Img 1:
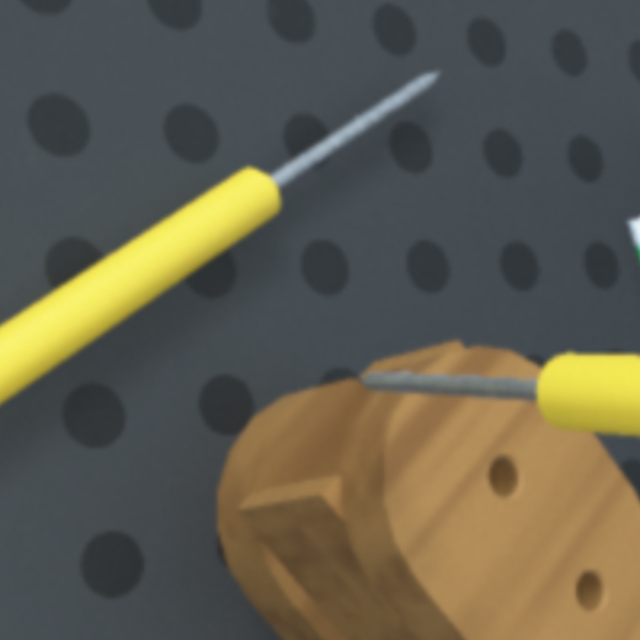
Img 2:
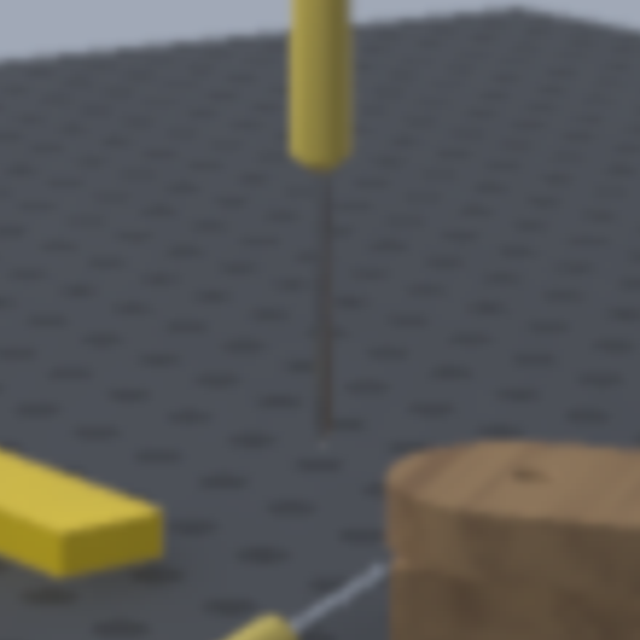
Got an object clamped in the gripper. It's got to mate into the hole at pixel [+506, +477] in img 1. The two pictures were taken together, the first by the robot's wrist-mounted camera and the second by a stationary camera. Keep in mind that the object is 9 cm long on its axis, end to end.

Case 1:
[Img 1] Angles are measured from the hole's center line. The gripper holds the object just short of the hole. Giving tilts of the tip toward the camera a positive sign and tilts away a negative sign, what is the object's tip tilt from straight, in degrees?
-9°
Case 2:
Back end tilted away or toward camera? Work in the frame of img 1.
toward
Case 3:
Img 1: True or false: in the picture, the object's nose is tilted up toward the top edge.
True
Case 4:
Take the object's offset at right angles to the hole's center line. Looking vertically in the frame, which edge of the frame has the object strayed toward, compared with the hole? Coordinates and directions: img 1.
The top edge
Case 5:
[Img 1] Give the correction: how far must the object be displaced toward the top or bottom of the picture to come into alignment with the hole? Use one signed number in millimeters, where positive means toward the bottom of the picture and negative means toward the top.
+13 mm
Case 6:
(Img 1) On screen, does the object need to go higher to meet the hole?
No
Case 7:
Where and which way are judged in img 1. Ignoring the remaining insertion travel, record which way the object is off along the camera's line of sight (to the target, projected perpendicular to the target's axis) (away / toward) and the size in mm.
Toward, 19 mm
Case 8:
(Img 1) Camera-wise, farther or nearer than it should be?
Nearer
